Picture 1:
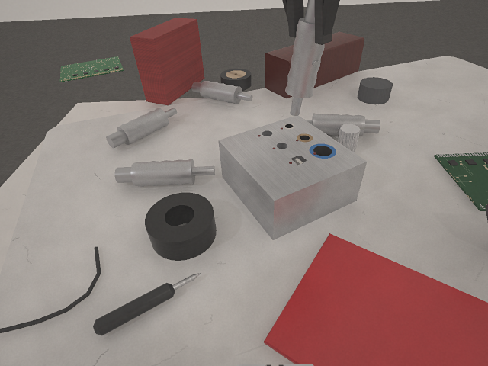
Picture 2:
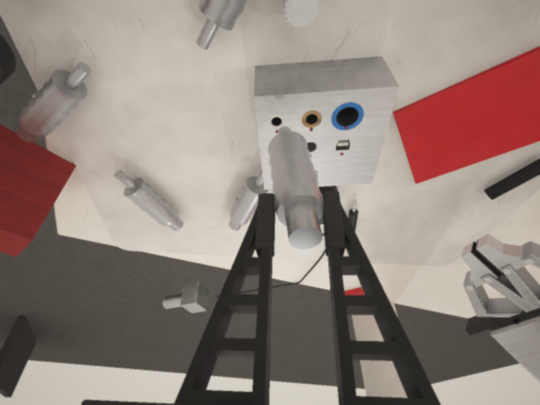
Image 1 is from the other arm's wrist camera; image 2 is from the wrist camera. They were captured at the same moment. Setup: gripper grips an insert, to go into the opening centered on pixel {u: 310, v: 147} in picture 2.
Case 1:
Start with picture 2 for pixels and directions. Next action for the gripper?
Swing the insert's tail end 4 degrees left and 6 degrees away from the camera, pivoting on its tip. Move the insert 1.3 cm right and 2.2 cm away from the camera. Then slide it straight in.
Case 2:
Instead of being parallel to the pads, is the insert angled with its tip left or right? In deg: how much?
Left, 7 degrees
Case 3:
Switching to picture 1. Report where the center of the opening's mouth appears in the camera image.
(282, 145)
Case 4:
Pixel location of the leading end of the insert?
(294, 113)
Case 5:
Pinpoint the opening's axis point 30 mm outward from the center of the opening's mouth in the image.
(283, 106)
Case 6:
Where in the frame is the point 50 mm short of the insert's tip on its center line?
(309, 41)
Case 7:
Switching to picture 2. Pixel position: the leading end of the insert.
(284, 131)
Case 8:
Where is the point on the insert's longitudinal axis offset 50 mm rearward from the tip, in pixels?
(296, 192)
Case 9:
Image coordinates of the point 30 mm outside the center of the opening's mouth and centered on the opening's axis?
(315, 182)
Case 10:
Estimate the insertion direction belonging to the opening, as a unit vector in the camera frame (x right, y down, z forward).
[-0.01, -0.76, 0.65]
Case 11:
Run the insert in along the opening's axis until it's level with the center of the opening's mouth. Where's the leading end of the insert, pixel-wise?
(283, 119)
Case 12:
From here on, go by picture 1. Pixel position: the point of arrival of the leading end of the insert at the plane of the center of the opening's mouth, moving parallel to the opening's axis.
(293, 128)
